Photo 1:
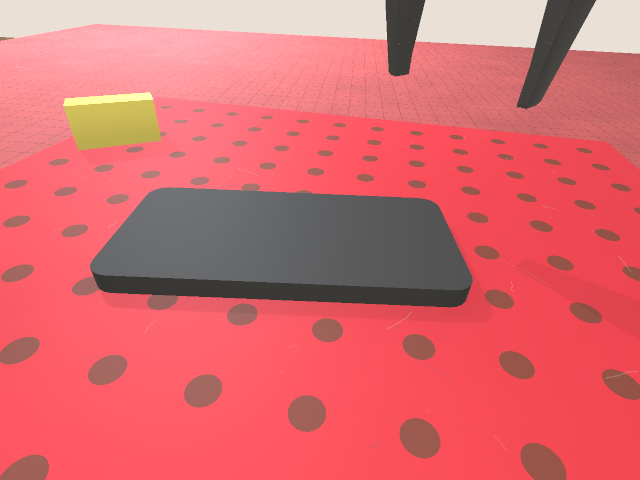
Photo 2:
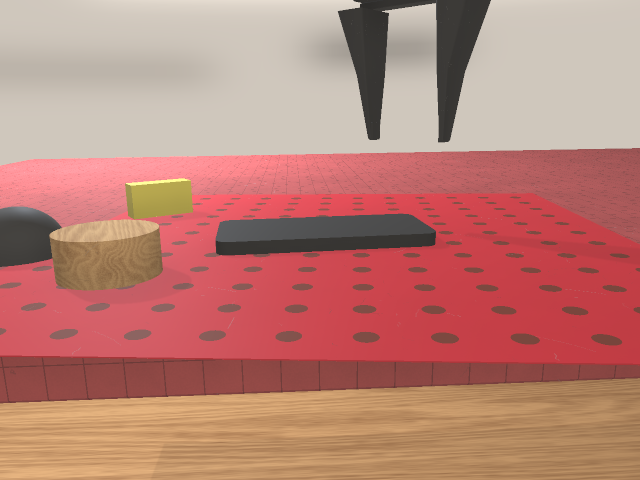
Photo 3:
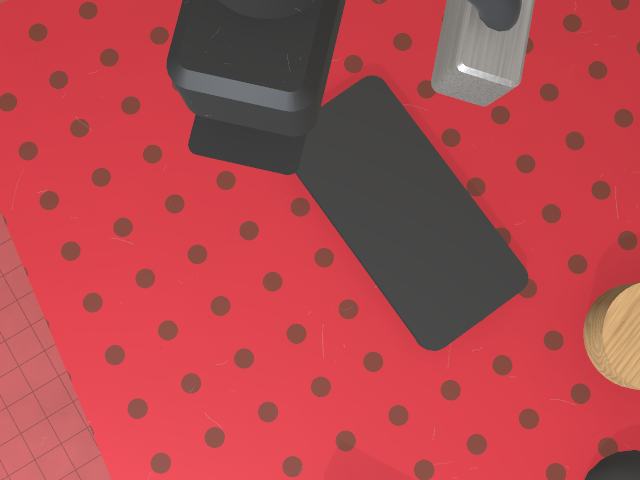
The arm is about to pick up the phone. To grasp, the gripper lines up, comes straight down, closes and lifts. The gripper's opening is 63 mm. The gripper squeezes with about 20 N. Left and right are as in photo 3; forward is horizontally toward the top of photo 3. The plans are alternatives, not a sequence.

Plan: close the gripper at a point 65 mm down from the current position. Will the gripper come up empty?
Yes.

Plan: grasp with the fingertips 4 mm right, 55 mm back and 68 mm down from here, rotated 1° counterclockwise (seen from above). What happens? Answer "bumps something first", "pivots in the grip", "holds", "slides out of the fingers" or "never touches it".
bumps something first

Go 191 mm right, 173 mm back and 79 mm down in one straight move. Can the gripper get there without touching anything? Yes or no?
No

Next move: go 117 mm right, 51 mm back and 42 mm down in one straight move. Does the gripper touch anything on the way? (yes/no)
no

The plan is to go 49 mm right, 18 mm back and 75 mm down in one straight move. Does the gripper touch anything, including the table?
Yes.
